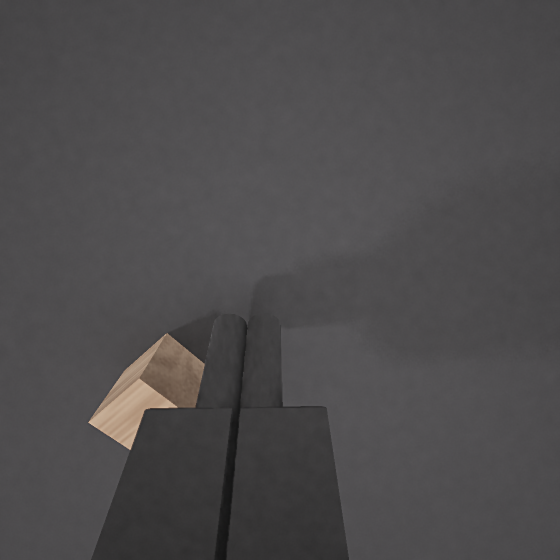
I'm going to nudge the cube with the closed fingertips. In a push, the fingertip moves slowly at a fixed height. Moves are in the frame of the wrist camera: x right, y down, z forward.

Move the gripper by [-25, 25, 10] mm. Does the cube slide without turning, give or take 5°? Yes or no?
No

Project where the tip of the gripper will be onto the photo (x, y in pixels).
[189, 390]
